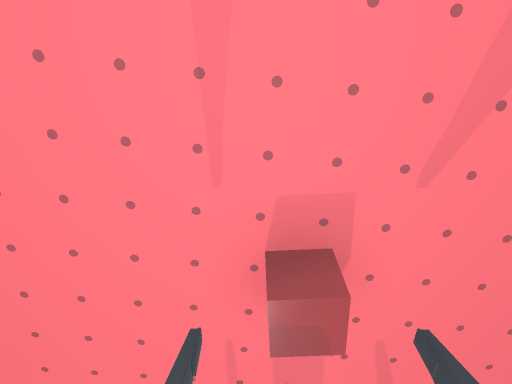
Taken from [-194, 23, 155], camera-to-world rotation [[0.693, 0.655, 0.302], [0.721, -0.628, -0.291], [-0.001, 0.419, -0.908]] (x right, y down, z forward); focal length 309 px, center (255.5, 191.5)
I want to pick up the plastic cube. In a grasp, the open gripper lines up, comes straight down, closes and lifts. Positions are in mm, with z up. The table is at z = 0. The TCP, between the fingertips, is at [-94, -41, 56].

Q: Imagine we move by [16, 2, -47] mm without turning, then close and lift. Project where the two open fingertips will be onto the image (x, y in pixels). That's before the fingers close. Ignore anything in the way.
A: [235, 280] and [395, 281]

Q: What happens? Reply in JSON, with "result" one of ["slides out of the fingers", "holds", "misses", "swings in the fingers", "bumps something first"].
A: {"result": "holds"}
